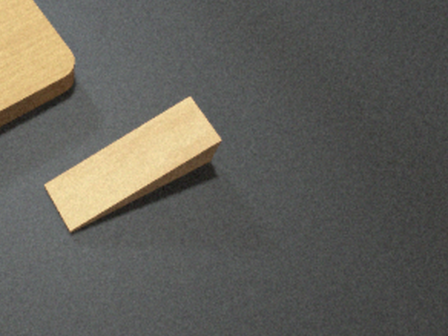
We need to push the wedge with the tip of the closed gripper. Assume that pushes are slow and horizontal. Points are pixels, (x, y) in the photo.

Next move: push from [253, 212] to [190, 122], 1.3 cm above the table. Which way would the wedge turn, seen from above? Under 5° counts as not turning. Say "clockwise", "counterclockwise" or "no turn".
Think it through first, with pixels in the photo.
In the photo, it goes mostly up.
The center of mass is at [147, 158]. Projected to the push's height, it's at [149, 153].
The push's line passes right of the center of mass.
Pushing up, right of the center of mass, turns it counterclockwise.
Answer: counterclockwise
